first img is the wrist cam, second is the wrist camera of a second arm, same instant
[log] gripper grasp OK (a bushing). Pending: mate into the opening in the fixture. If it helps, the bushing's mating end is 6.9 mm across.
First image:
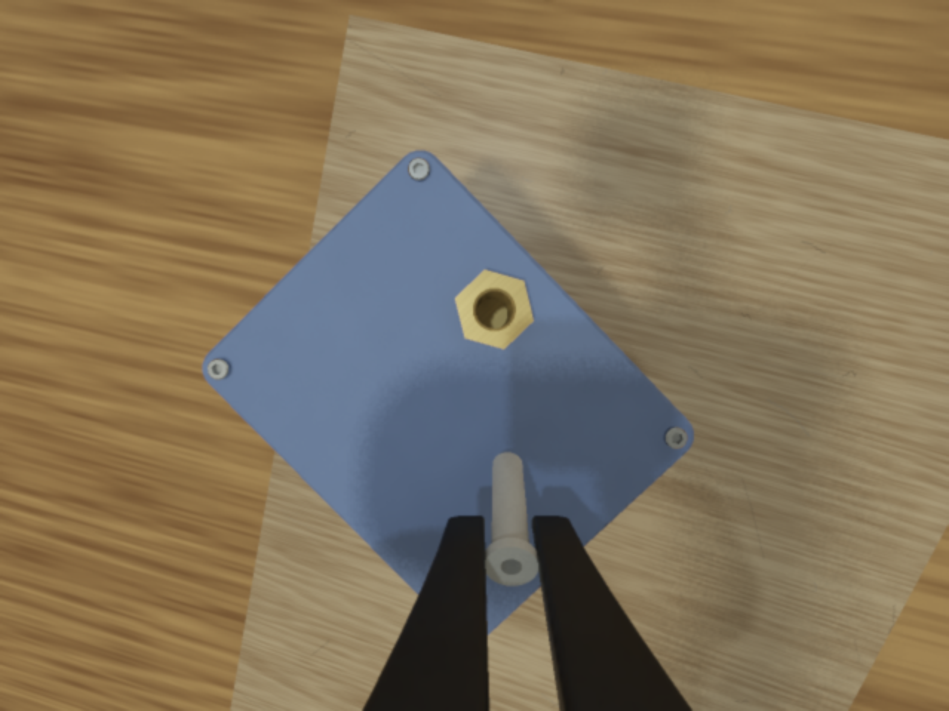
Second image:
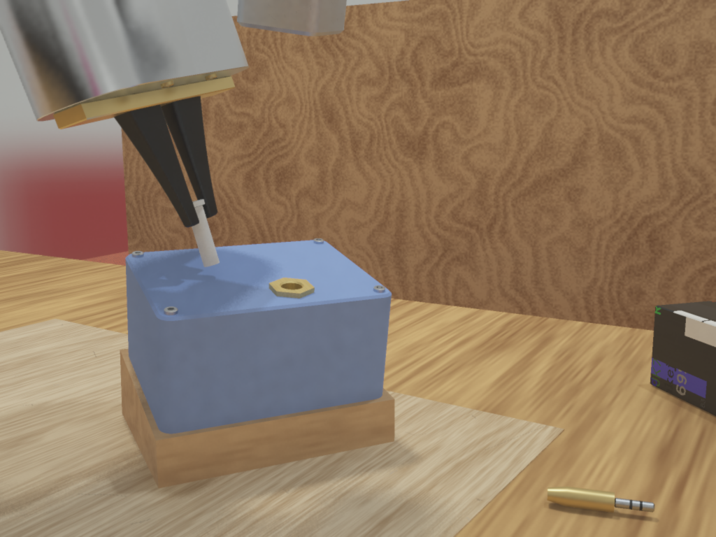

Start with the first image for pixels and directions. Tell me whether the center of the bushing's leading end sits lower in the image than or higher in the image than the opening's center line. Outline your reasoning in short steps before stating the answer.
Tip at (507, 464), opening at (494, 309)
Gap along the axis ≈ 3.7 mm
Pushed straight in, it lands at (506, 459)
Its miss has a component of 150.3 px down in the image
Scale that way ≈ 4.14 px/mm
Offset = 150.3 / 4.14 = 36.3 mm
Answer: lower
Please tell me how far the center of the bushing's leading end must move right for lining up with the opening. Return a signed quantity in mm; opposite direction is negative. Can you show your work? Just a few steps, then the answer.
Tip at (507, 464), opening at (494, 309)
Gap along the axis ≈ 3.7 mm
Pushed straight in, it lands at (506, 459)
Its miss has a component of 12.6 px right
Scale that way ≈ 4.17 px/mm
Offset = 12.6 / 4.17 = 3.0 mm
Answer: -3.0
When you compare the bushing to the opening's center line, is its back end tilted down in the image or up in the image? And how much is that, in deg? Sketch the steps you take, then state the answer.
Tip at (507, 464)
20 mm back along its center line: (509, 531)
If it were straight, that would be at (514, 497)
The difference has a component of 36.7 px down in the image
At about 5.23 px/mm, that's 36.7 / 5.23 = 7.0 mm
Its back end leans asin(7.0 / 20) = 20° that way, so its tip points up in the image
Answer: down, 20 degrees
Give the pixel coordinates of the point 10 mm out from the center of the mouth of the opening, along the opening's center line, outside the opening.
(495, 306)
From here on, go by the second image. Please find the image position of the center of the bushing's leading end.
(211, 264)
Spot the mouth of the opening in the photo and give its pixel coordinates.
(291, 285)
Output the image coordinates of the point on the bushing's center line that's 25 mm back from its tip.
(194, 208)
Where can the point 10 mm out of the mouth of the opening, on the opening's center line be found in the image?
(292, 262)
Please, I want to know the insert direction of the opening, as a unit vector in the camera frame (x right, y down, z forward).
[-0.07, 0.94, 0.33]
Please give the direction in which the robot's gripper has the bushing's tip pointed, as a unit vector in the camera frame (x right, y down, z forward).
[0.25, 0.95, 0.18]
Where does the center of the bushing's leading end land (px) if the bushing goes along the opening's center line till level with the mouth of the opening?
(211, 272)
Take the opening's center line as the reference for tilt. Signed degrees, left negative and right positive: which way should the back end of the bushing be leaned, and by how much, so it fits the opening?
+18°
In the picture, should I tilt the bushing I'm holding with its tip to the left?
Yes
